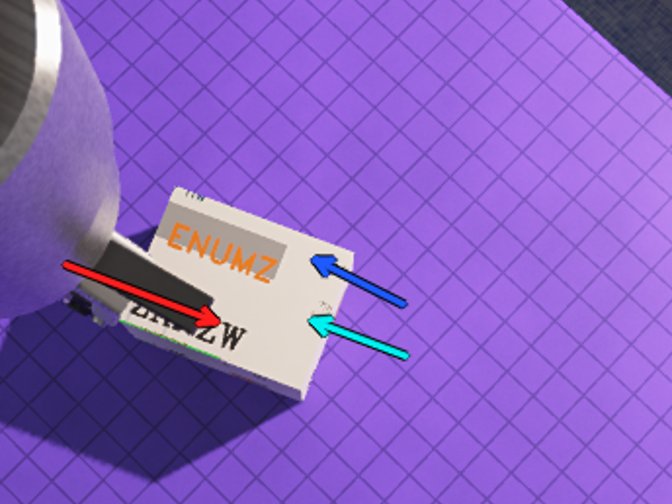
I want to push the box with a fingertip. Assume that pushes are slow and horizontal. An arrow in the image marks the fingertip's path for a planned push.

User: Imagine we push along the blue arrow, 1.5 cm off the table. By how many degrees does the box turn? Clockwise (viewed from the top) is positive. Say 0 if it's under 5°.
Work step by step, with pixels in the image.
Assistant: The push goes from (403, 304) to (315, 259).
In the image, it goes mostly left.
The center of mass is at (240, 297).
The push's line passes above the center of mass.
Pushing left, above the center of mass, turns it counterclockwise.
Answer: -27
